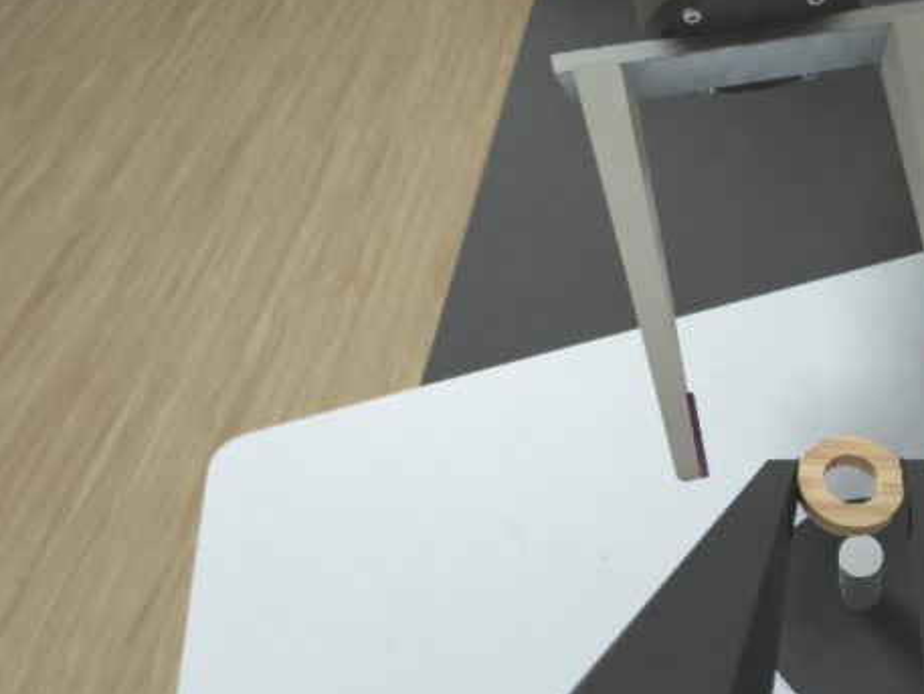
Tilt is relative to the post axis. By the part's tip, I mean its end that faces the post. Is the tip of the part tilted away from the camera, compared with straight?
No
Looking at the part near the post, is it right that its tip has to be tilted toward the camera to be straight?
No
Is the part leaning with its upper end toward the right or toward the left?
Its upper end is leaning toward the right.
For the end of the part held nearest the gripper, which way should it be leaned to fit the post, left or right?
left
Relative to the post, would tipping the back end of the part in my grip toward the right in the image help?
No
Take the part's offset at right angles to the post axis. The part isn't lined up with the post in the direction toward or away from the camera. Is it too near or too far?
Too far
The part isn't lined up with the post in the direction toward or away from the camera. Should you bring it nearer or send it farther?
Nearer
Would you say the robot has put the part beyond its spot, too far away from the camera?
Yes
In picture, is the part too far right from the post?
No
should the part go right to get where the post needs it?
yes
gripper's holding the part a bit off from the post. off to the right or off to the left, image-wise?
to the left
